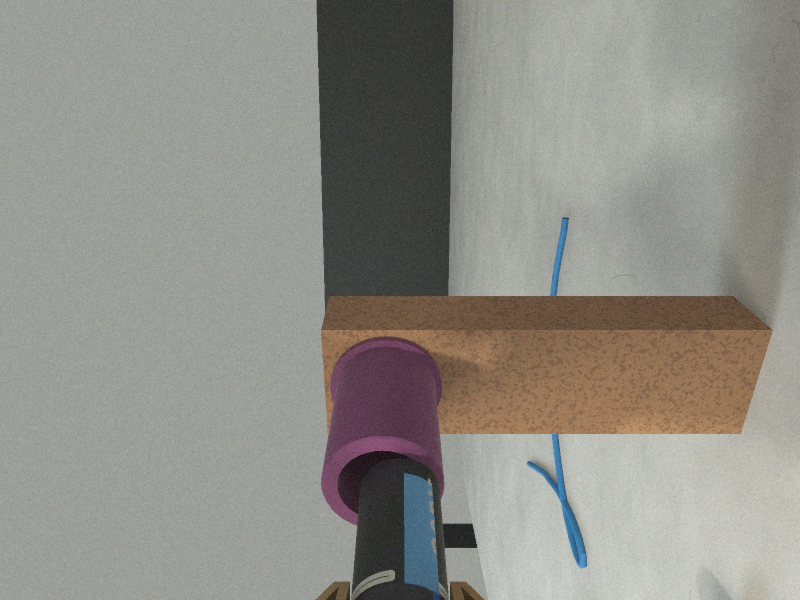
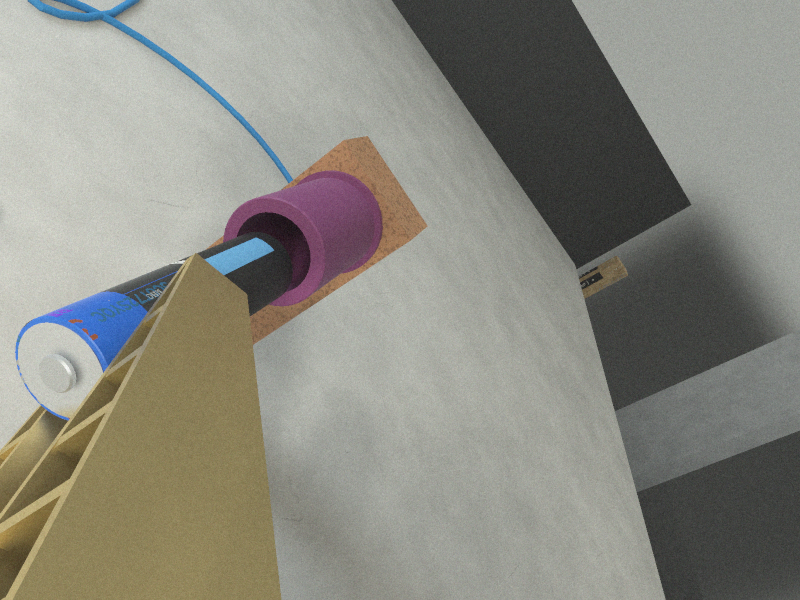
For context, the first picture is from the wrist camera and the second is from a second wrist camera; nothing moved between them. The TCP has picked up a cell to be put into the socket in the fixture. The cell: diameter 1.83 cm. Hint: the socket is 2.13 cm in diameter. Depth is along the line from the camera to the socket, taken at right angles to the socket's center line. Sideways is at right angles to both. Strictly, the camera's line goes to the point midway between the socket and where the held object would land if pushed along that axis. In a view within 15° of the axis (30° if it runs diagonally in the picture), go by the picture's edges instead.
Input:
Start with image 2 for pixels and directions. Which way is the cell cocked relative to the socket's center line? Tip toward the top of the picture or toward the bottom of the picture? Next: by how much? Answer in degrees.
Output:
0 degrees

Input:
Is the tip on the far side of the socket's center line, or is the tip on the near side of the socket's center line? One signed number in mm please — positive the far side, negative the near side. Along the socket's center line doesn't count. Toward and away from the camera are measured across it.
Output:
4

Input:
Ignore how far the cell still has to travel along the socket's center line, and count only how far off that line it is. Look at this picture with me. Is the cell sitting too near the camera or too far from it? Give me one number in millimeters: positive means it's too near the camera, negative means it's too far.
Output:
-4 mm

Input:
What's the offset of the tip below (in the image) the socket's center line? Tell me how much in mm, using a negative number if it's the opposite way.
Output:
2

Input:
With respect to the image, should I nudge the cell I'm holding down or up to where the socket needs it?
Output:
up

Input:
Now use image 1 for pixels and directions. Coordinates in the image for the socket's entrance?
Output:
(382, 486)

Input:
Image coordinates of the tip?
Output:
(400, 488)

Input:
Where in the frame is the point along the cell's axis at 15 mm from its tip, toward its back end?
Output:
(400, 540)

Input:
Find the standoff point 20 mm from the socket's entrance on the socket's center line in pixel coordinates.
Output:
(380, 557)

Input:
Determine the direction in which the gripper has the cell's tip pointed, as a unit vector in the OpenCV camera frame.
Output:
[0.00, -0.44, 0.90]

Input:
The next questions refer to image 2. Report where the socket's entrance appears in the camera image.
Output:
(272, 253)

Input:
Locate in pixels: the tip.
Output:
(260, 266)

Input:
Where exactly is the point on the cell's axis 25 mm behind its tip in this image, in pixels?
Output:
(205, 295)

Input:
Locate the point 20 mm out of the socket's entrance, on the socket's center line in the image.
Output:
(230, 274)

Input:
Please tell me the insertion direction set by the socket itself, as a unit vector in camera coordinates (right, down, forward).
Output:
[0.27, -0.31, 0.91]

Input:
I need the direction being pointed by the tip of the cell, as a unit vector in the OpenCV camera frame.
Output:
[0.27, -0.31, 0.91]

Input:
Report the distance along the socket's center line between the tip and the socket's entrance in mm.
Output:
2 mm

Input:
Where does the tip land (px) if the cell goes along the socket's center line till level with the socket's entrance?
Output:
(264, 264)

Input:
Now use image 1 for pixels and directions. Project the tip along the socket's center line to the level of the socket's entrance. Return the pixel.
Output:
(400, 482)

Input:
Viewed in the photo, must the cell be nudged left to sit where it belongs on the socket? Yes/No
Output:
Yes
